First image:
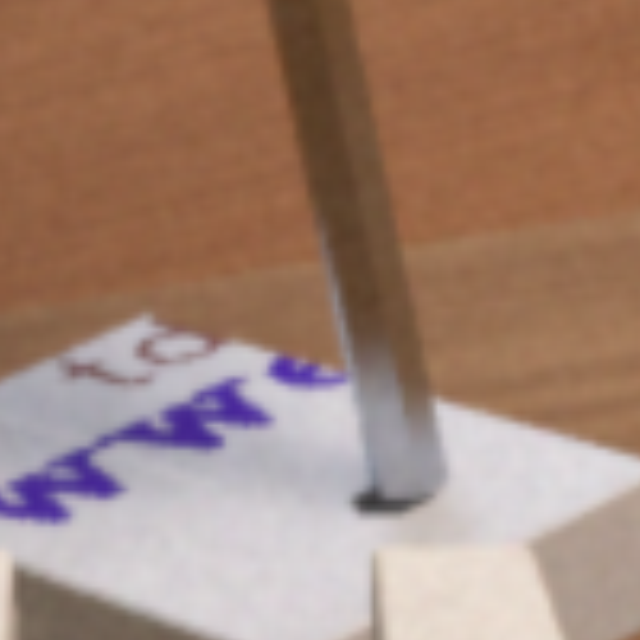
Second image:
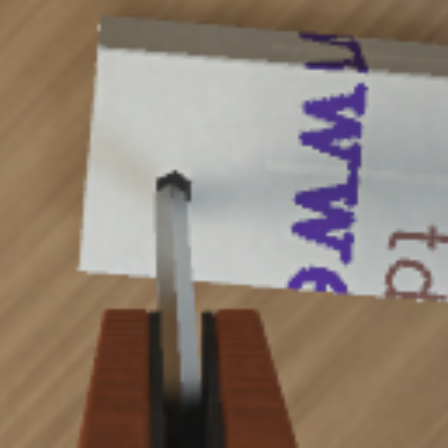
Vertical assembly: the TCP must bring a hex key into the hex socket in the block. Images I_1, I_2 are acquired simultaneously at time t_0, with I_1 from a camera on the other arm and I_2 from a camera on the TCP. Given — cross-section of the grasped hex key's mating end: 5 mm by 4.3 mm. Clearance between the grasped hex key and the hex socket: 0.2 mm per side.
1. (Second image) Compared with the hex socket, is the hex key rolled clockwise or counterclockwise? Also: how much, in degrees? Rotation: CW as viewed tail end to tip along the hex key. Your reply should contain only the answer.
4.5° counterclockwise
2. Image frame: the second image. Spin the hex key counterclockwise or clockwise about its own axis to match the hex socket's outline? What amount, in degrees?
4.5° clockwise
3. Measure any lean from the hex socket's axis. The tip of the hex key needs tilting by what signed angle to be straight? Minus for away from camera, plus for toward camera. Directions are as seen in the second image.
+2.8°
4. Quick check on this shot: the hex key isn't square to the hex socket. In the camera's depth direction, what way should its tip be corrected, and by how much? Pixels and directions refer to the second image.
Toward the camera, 2.8°
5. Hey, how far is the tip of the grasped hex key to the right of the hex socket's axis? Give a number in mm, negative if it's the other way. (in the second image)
-0.6
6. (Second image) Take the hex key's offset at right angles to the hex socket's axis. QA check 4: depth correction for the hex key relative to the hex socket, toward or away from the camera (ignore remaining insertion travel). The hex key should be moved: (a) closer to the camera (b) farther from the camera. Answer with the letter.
a
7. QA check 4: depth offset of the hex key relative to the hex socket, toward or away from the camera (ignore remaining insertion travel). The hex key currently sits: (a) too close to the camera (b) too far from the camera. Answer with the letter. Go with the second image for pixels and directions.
b
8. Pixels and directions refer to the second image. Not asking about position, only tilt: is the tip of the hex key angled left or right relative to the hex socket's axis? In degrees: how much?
0.4° left
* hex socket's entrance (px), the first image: [391, 498]
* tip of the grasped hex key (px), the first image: [411, 487]
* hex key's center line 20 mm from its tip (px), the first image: [347, 185]
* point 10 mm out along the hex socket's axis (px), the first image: [365, 347]
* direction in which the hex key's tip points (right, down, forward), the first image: [0.18, 0.87, 0.46]
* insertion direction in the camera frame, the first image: [0.14, 0.89, 0.43]
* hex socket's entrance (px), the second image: [173, 190]
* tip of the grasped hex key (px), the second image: [169, 201]
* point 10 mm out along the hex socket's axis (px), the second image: [175, 238]
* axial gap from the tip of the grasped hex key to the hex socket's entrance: 0.3 mm
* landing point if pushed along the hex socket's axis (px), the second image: [169, 200]
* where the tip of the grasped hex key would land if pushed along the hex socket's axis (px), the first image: [412, 491]
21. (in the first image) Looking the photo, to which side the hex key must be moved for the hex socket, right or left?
Left
